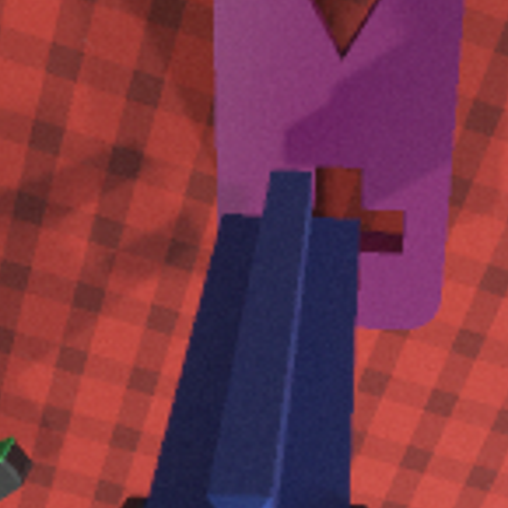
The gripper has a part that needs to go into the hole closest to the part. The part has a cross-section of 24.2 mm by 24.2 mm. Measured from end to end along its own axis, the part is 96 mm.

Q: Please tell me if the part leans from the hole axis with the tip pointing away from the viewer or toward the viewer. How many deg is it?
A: 1° toward
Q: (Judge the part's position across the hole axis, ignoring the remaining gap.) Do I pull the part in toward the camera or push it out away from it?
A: Push it out away from the camera, 10 mm.
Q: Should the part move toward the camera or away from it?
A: away
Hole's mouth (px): (337, 230)
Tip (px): (291, 231)
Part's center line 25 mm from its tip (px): (281, 297)
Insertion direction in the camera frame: [-0.01, -0.51, 0.86]
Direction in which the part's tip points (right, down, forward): [0.02, -0.51, 0.86]
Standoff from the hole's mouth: 24 mm
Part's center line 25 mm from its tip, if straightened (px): (285, 295)
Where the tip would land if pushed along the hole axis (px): (296, 180)
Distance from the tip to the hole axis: 13 mm
